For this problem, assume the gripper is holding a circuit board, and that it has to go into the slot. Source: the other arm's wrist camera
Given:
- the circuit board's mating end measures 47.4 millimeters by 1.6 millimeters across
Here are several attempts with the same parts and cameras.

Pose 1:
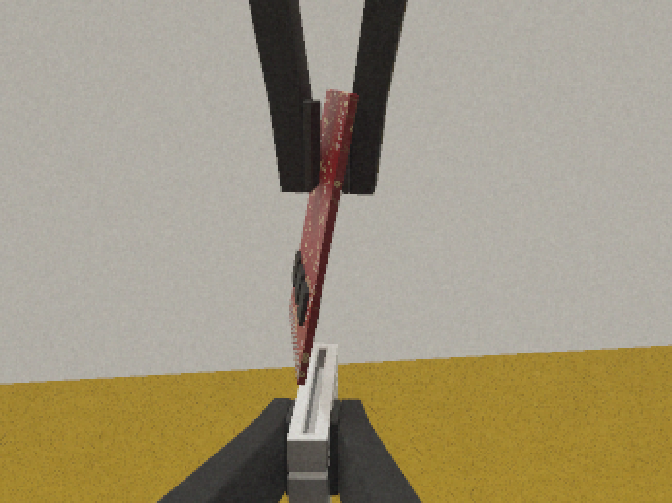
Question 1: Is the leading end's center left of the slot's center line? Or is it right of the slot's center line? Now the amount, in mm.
4.6 mm left
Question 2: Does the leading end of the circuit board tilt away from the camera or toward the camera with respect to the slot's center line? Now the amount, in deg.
0 deg
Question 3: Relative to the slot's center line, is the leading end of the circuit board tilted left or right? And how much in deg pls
10 deg left
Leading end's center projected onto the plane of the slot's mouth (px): [296, 376]

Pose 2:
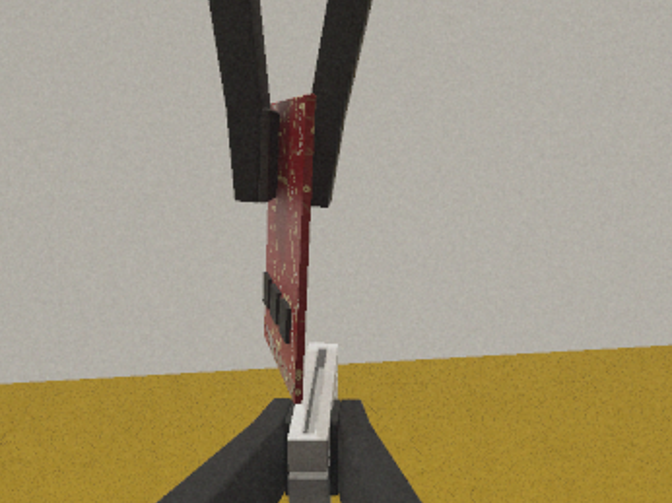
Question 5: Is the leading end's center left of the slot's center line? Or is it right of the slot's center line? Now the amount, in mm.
7.9 mm left
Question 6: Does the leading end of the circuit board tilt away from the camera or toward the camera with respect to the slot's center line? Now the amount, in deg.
4 deg toward
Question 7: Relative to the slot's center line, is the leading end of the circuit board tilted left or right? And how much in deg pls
3 deg left
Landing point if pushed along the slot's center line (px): [281, 389]

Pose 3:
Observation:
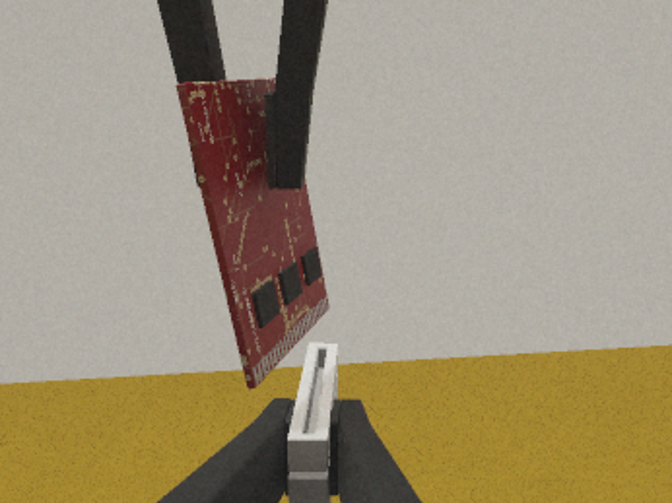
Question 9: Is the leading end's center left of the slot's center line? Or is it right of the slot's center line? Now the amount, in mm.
4.8 mm left
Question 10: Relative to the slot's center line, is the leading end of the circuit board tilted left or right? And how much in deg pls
10 deg right
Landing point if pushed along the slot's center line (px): [295, 384]

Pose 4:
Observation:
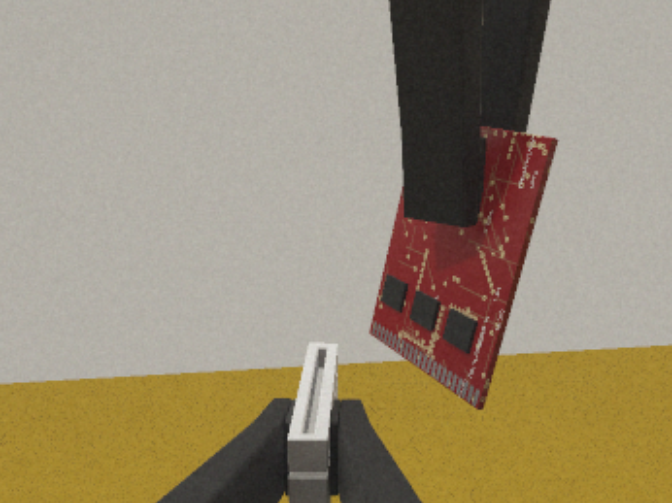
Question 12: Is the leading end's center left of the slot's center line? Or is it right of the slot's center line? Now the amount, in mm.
23.8 mm right
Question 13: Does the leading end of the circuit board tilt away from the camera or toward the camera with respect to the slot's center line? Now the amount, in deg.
4 deg toward
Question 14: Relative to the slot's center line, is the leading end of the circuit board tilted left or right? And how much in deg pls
11 deg left
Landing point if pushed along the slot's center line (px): [419, 377]

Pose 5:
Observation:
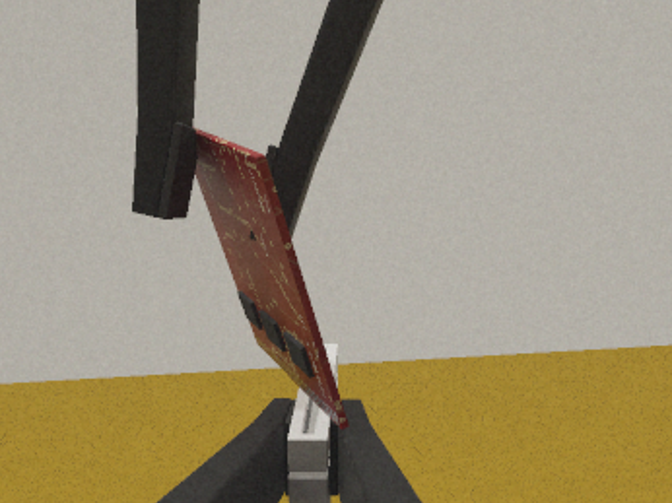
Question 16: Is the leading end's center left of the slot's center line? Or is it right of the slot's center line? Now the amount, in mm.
4.1 mm left
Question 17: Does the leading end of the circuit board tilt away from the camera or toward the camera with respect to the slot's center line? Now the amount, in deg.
9 deg away
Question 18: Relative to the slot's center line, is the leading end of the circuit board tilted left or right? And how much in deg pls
15 deg right
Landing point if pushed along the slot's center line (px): [298, 387]

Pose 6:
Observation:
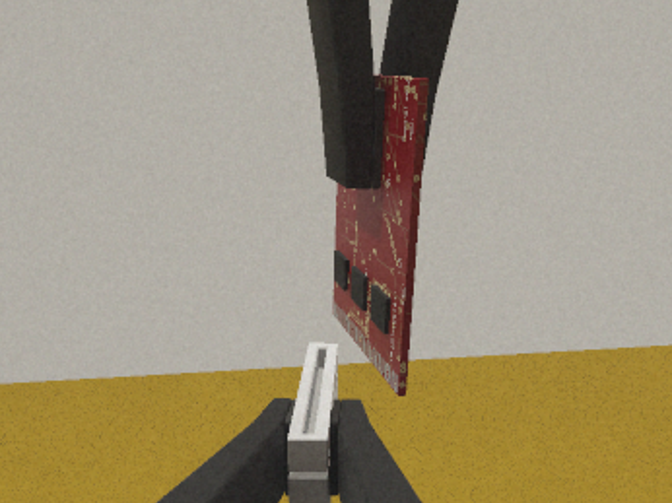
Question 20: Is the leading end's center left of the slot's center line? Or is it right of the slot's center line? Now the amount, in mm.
10.6 mm right
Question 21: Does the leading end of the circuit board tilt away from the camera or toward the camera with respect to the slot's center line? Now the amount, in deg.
1 deg away
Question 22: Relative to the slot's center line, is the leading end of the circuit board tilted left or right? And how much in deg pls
2 deg left
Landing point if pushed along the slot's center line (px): [363, 395]

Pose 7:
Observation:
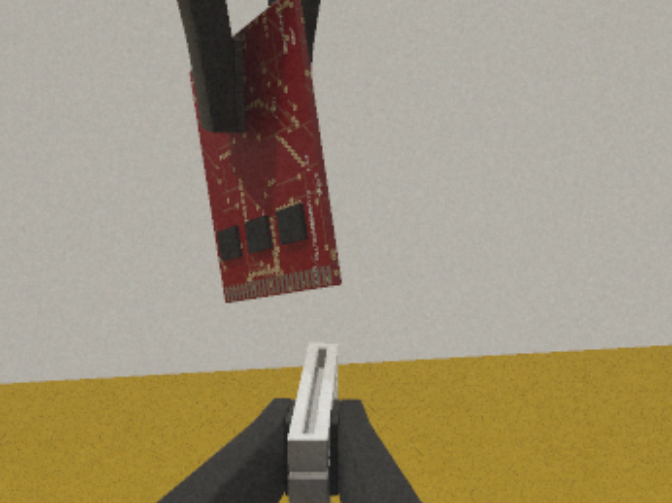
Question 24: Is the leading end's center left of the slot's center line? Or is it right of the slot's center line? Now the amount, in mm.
8.4 mm left
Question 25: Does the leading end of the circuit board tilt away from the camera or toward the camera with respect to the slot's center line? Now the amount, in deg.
17 deg toward
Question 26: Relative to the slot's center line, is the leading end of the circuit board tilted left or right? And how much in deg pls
7 deg right
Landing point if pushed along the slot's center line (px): [279, 384]

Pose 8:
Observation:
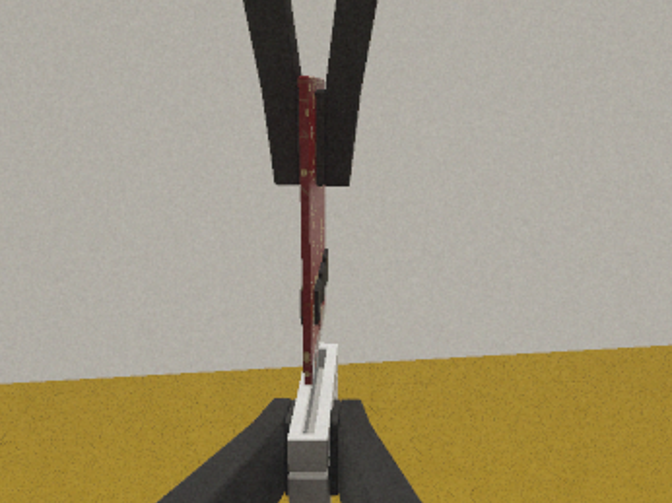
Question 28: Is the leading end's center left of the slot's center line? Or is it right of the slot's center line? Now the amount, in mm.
0.0 mm
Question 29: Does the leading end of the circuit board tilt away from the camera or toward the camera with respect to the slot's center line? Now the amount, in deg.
0 deg
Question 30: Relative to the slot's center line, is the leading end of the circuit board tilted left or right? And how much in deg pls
0 deg
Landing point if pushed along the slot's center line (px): [316, 383]
